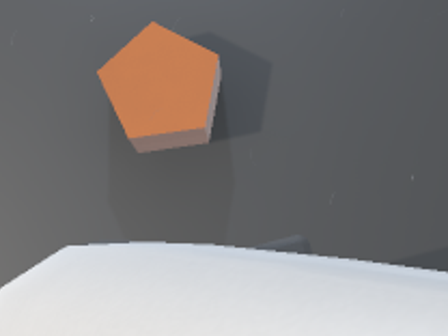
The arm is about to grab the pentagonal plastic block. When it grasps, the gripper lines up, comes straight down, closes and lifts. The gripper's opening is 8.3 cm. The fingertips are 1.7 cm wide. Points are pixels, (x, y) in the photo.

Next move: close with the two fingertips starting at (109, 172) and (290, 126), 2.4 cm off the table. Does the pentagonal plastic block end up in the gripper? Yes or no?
No
